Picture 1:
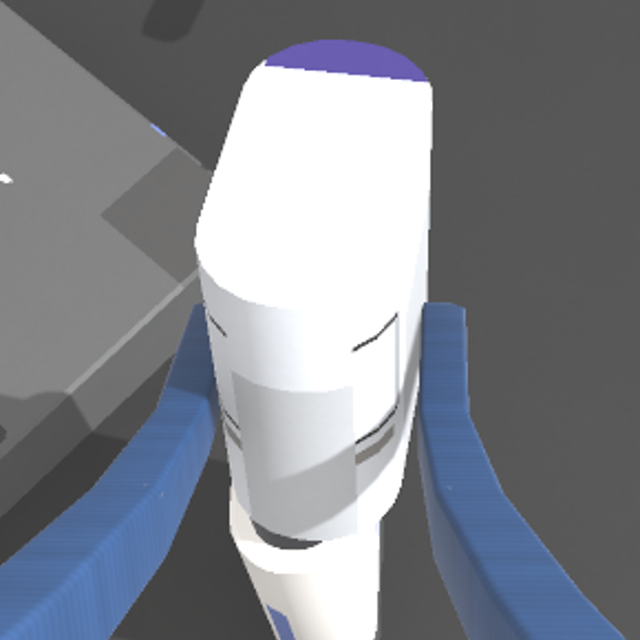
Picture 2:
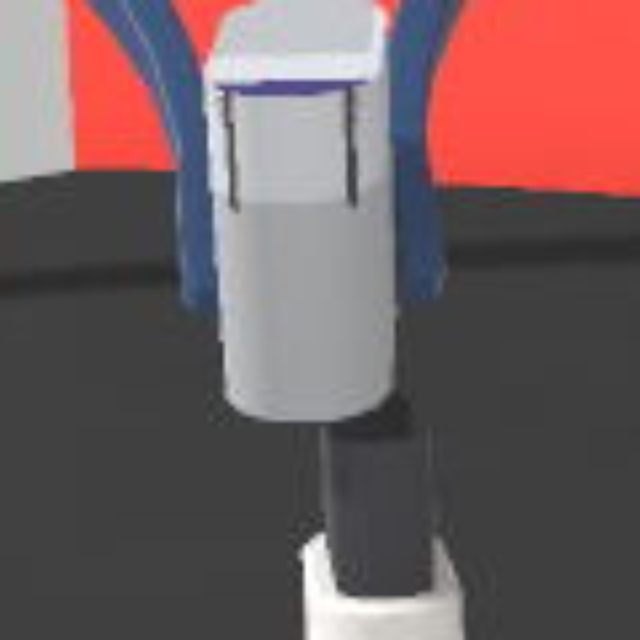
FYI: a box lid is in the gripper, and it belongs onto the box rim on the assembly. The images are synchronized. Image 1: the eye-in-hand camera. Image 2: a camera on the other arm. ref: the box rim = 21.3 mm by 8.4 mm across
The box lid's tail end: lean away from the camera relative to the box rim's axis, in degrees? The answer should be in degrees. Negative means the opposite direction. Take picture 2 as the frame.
-15

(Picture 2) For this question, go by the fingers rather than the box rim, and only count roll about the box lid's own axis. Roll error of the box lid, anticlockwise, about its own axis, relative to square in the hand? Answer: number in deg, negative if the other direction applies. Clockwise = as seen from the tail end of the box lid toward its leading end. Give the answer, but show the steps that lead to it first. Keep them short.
Across its leading end, its midline runs from (234, 355) to (394, 352)
Square in the fingers, that would run from (233, 359) to (393, 347)
So it's rolled about 7° clockwise
Answer: -7

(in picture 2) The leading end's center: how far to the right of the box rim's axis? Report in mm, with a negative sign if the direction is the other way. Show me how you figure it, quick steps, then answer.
Leading end at (313, 353), box rim at (372, 416)
Gap along the axis ≈ 5.0 mm
Pushed straight on, it lands at (316, 410)
Its miss has a component of 55.9 px to the left
Scale that way ≈ 11.76 px/mm
Offset = 55.9 / 11.76 = 4.8 mm
Answer: -4.8

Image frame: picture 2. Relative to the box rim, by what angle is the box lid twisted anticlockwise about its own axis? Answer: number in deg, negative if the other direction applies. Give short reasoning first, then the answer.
Across its leading end, its midline runs from (234, 355) to (394, 352)
Matched to the box rim, that would run from (234, 359) to (393, 347)
So it's rolled about 7° clockwise
Answer: -7

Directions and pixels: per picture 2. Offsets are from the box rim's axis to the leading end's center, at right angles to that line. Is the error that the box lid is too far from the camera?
Yes

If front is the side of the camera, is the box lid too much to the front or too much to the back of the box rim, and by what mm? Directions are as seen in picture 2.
Too much to the back, 3.1 mm.
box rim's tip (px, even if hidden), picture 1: (286, 391)
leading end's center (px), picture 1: (332, 406)
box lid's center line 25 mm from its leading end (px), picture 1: (321, 191)
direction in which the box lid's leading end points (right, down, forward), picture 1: [-0.01, 0.64, 0.77]
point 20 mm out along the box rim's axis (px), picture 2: (363, 180)
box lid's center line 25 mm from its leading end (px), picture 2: (299, 75)
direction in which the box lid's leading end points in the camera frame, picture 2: [0.02, 0.84, 0.54]
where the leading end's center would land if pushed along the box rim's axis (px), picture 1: (336, 427)

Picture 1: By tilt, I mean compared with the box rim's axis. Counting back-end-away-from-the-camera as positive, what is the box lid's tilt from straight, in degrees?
14 degrees

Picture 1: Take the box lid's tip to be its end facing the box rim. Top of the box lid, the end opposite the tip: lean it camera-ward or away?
Camera-ward
